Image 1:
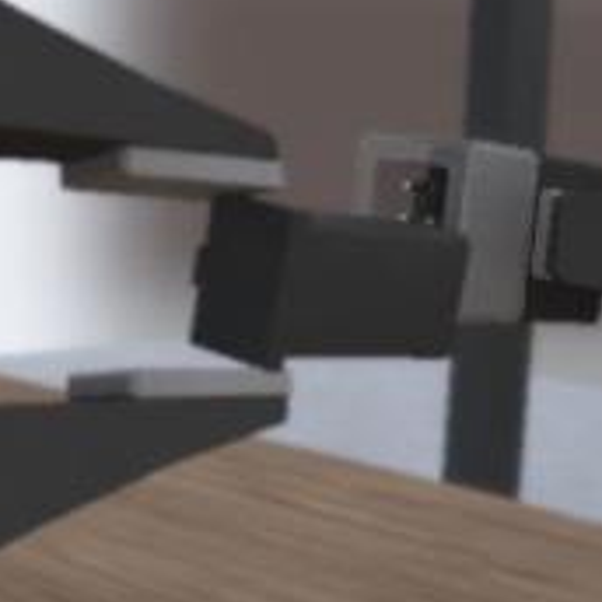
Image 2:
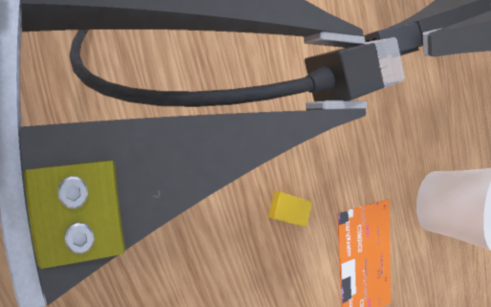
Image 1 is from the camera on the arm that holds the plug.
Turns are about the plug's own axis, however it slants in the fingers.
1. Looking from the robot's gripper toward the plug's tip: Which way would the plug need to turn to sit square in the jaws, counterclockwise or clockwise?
Counterclockwise
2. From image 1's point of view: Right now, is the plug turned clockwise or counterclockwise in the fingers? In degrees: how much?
Clockwise, 17.3°
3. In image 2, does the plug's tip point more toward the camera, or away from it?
Toward
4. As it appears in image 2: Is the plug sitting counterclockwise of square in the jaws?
Yes
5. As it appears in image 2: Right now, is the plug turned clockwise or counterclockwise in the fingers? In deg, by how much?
Counterclockwise, 17.3°
